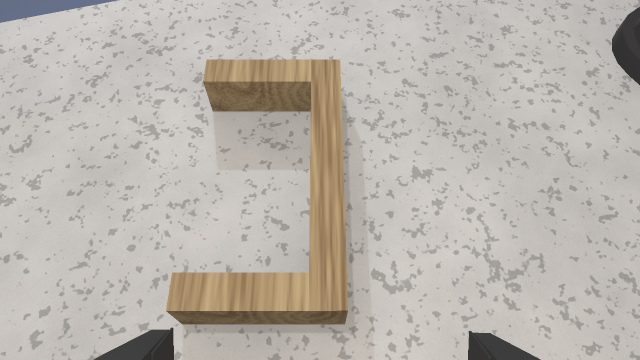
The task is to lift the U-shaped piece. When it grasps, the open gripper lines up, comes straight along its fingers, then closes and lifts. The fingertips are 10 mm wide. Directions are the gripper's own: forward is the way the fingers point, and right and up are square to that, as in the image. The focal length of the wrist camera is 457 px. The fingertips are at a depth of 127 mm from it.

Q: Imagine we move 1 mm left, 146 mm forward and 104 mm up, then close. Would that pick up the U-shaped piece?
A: No.

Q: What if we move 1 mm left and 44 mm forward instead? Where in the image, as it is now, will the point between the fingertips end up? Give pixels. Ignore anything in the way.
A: (319, 292)

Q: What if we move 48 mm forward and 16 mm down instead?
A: (320, 328)
